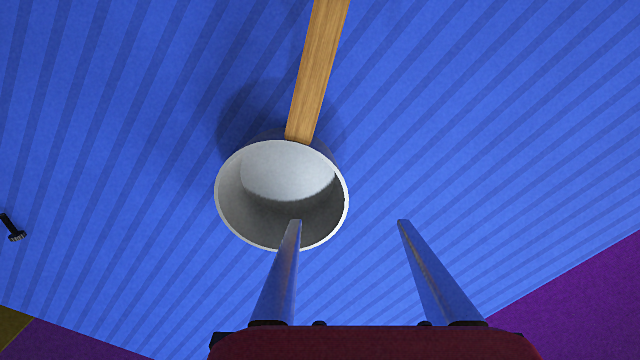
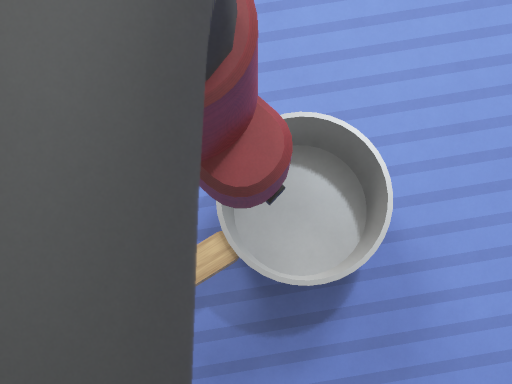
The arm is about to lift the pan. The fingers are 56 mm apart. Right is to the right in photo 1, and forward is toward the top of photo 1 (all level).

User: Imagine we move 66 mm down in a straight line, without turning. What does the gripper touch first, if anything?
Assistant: Nothing
